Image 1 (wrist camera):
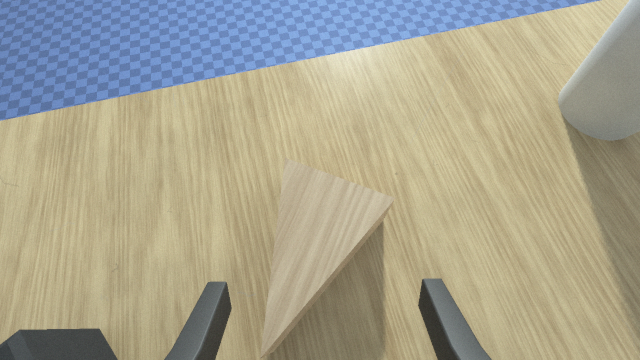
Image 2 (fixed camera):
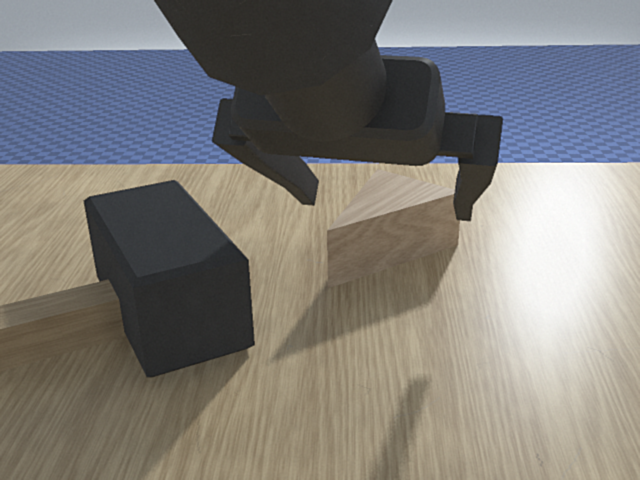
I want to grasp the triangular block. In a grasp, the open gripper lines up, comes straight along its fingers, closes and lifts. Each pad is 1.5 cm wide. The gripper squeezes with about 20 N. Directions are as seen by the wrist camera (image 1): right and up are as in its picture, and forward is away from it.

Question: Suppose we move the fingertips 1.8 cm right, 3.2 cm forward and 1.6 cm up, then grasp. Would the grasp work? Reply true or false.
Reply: false

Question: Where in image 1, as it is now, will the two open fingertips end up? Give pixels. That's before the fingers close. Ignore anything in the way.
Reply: [282, 240] and [434, 237]

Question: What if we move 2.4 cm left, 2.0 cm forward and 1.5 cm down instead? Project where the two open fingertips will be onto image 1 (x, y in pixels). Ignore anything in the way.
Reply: [190, 311] and [354, 309]
